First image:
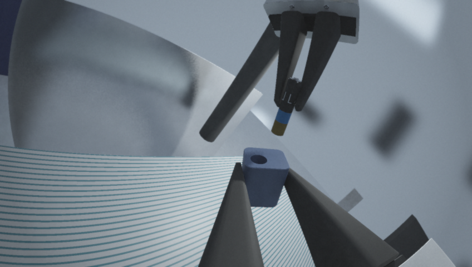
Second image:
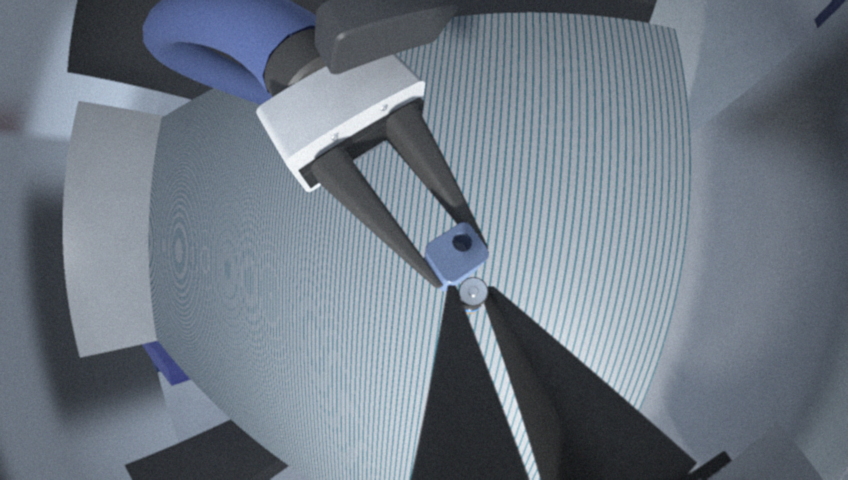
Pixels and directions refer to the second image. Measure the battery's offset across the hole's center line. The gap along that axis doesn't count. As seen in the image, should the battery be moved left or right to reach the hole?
Left
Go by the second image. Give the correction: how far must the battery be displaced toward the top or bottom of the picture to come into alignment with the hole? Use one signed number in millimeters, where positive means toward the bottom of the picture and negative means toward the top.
-33 mm
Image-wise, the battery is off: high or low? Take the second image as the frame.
Low
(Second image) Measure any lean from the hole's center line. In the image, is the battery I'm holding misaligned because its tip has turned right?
Yes
